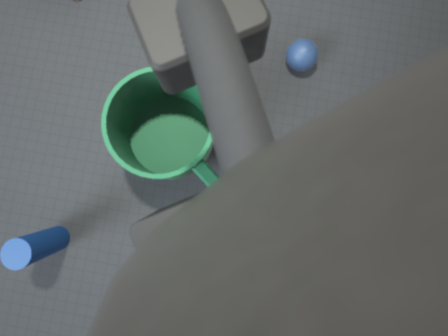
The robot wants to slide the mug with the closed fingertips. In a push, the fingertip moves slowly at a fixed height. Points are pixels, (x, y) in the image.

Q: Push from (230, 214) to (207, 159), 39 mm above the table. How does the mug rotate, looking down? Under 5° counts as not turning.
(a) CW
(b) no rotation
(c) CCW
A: c
